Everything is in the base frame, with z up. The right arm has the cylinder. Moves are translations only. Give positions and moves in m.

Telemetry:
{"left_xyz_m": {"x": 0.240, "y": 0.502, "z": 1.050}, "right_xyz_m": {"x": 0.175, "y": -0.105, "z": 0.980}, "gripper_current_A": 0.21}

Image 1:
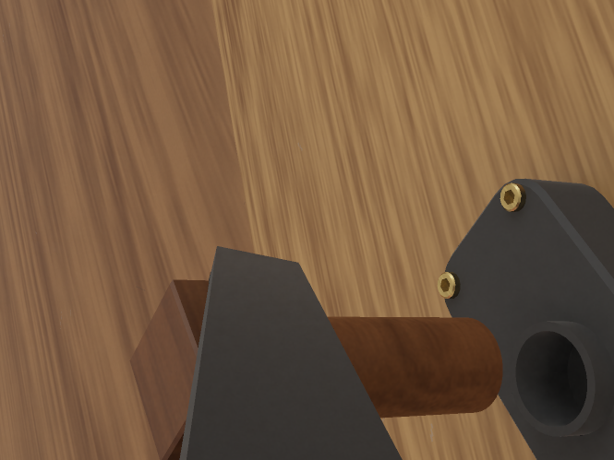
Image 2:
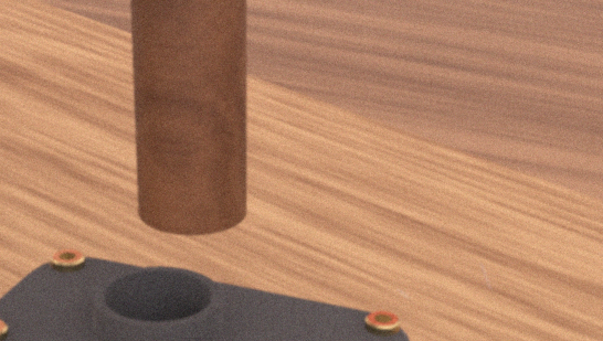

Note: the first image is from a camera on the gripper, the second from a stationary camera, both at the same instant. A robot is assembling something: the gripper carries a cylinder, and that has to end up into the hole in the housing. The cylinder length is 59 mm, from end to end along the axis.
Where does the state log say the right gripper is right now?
{"x": 0.175, "y": -0.105, "z": 0.980}

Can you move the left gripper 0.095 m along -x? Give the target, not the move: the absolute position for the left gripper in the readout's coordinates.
{"x": 0.145, "y": 0.502, "z": 1.050}

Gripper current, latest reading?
0.21 A

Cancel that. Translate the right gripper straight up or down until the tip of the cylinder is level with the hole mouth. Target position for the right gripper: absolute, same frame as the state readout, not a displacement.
{"x": 0.175, "y": -0.105, "z": 0.966}
